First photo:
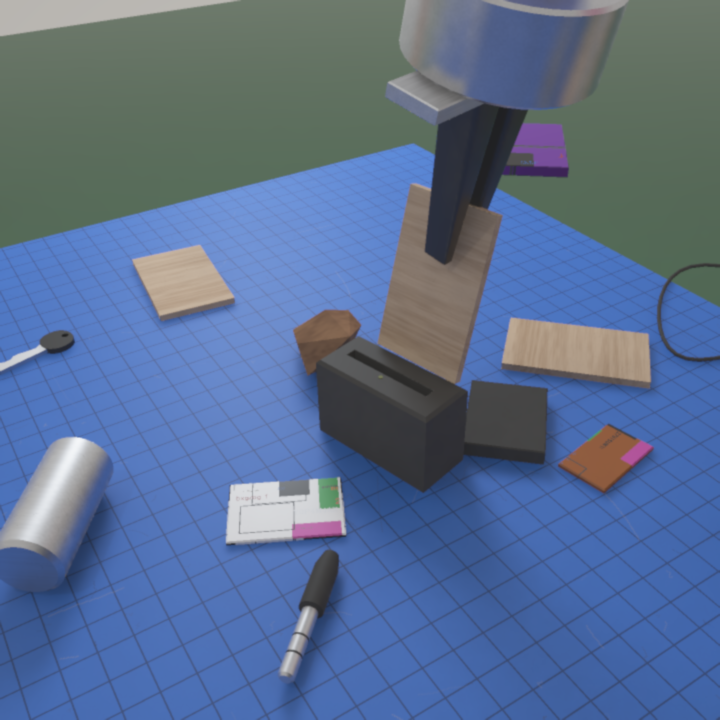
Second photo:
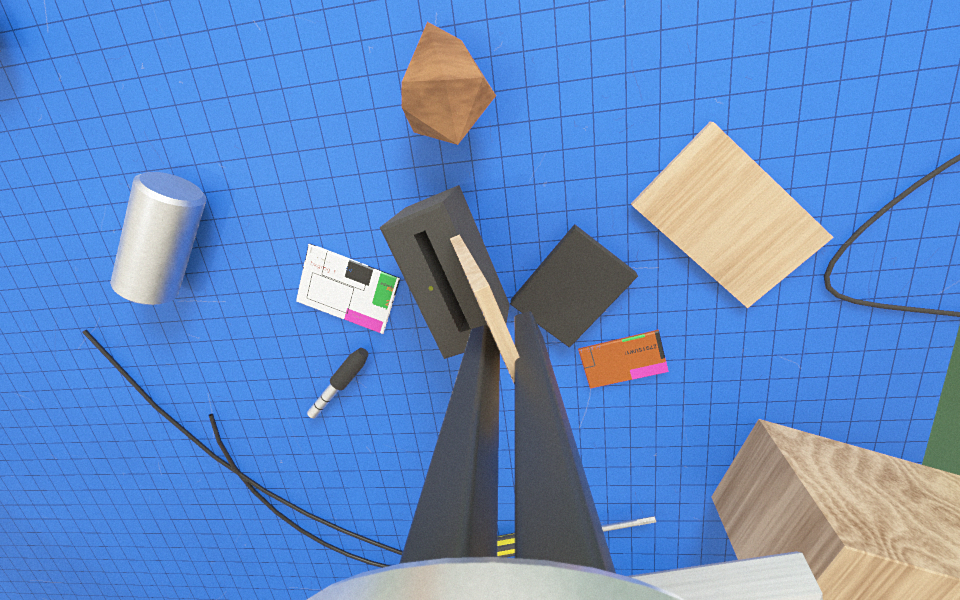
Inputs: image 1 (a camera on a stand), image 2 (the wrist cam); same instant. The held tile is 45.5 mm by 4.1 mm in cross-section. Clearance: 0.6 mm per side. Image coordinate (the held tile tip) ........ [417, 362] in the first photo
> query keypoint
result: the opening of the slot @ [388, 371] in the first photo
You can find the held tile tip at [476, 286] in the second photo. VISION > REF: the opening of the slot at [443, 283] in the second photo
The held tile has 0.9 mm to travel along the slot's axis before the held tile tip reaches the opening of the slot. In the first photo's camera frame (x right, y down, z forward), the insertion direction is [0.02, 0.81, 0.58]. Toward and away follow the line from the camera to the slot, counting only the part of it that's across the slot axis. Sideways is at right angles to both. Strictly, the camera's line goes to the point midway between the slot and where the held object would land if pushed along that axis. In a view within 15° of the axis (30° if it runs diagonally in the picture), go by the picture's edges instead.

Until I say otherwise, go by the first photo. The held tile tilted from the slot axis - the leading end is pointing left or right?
Left
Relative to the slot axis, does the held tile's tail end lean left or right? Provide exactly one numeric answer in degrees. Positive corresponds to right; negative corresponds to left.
11
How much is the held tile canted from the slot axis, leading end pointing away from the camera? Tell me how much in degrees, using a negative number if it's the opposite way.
-12
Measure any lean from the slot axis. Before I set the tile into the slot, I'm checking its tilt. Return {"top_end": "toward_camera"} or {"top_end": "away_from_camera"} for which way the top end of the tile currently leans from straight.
{"top_end": "away_from_camera"}
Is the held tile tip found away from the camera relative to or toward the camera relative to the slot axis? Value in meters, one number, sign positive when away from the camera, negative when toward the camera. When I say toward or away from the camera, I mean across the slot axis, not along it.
0.0063
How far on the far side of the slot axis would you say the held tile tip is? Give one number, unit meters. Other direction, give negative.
0.0063
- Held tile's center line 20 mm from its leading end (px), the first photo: [426, 322]
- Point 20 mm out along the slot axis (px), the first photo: [389, 334]
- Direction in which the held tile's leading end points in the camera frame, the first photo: [-0.18, 0.90, 0.41]
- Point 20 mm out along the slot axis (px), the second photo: [432, 302]
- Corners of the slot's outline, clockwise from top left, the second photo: [413, 235], [425, 230], [470, 329], [459, 332]
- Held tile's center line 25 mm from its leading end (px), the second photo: [485, 305]
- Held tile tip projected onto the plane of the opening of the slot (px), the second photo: [476, 285]
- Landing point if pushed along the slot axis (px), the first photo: [417, 364]
